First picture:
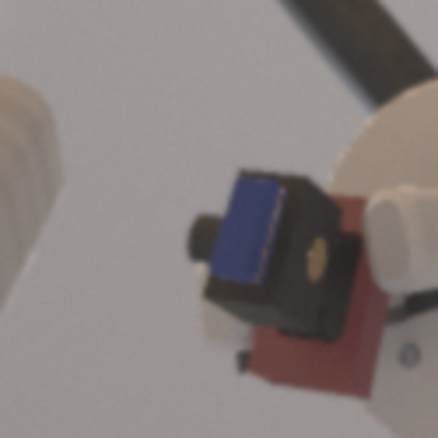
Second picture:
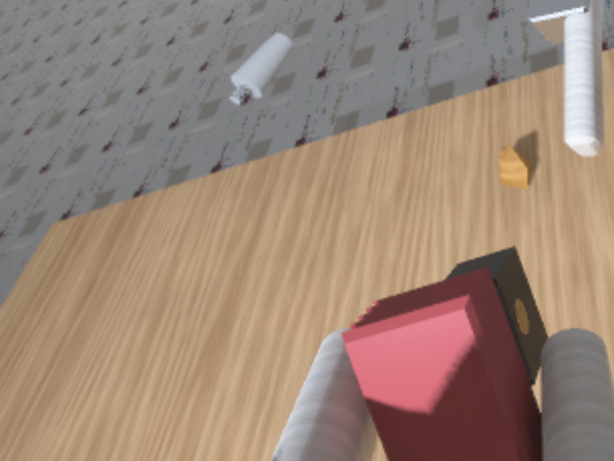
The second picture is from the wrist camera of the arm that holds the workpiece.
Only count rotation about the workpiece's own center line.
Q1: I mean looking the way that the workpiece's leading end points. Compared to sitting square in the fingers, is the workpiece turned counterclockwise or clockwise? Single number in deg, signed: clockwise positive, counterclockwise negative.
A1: -20

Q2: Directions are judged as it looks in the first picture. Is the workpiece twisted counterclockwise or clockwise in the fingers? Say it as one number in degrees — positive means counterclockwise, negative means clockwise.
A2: -20

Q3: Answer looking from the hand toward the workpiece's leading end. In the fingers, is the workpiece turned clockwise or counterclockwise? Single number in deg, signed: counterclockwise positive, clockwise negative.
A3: 20
